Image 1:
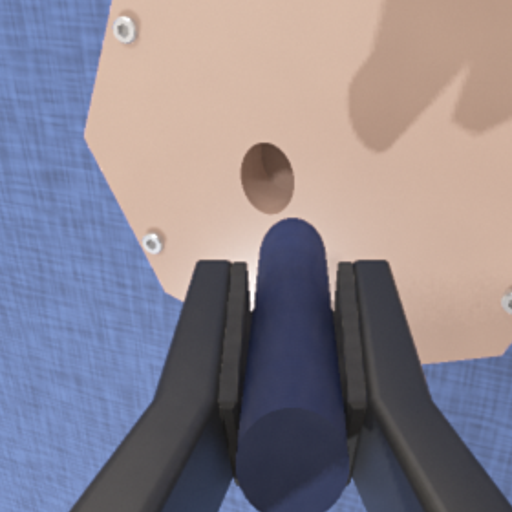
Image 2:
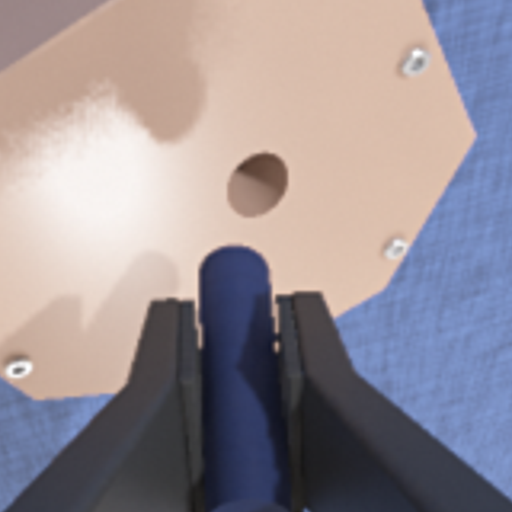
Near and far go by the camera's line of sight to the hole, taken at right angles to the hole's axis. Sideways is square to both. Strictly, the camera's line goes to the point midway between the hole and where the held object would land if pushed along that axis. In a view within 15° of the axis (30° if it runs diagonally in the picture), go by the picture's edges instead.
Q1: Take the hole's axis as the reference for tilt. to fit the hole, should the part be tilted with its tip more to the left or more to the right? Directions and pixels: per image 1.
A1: right
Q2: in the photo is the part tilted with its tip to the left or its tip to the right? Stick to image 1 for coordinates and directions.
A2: left
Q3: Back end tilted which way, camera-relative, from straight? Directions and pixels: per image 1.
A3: Toward the camera.
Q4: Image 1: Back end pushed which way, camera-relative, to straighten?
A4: Away from the camera.
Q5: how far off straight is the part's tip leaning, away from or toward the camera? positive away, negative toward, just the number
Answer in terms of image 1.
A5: +11°
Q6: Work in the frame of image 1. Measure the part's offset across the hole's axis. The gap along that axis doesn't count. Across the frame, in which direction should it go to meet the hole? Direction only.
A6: left
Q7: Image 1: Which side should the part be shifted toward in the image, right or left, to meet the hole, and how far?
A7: Left, 11 mm
